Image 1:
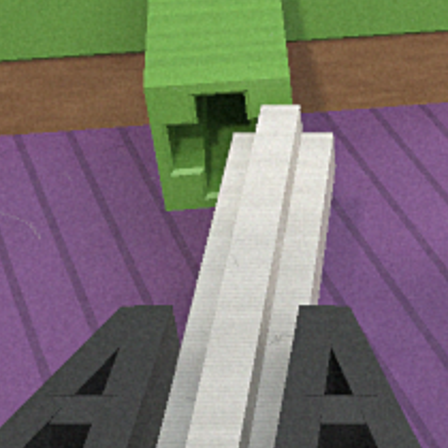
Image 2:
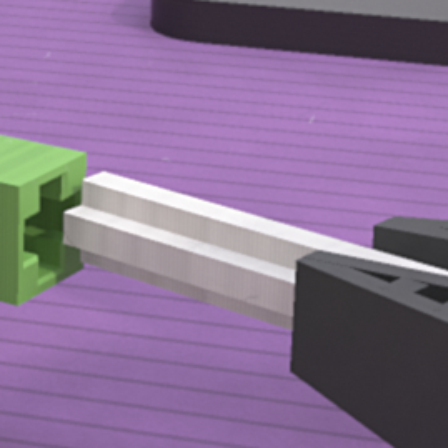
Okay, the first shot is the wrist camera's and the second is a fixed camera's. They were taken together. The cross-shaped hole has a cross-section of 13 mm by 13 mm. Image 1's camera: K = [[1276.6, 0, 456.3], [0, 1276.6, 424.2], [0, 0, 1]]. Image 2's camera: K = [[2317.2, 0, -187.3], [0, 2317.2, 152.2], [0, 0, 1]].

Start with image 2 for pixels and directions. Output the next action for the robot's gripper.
Tilt the held piece's back end 4° up in the image and 8° farther from the camera, pivoting on its tip. Move the held piece 3 mm down in the image and 6 mm closer to the camera. Then push it straight in.
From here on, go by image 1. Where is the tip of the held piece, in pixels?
[285, 150]
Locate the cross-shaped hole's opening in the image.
[225, 146]
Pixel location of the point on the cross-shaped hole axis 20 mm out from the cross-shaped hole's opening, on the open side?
[229, 242]
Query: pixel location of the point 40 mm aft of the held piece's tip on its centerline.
[244, 371]
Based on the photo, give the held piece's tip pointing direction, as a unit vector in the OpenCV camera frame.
[0.00, -0.68, 0.73]
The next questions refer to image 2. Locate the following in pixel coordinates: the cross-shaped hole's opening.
[52, 228]
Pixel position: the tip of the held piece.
[92, 216]
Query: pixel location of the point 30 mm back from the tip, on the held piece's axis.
[278, 274]
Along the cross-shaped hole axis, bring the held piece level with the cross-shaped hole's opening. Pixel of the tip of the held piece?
[79, 214]
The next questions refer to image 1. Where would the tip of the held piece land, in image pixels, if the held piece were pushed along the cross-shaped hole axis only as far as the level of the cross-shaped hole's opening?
[284, 141]
